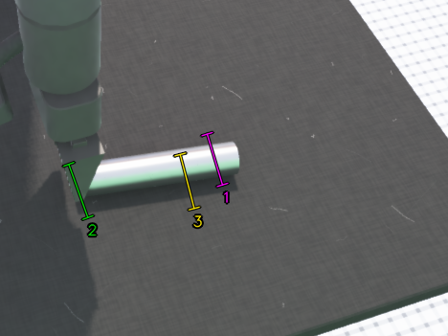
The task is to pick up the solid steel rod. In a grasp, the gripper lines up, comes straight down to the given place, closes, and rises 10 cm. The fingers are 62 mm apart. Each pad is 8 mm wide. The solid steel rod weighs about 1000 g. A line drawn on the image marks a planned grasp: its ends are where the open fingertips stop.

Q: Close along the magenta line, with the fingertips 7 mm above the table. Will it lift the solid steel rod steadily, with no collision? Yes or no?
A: No
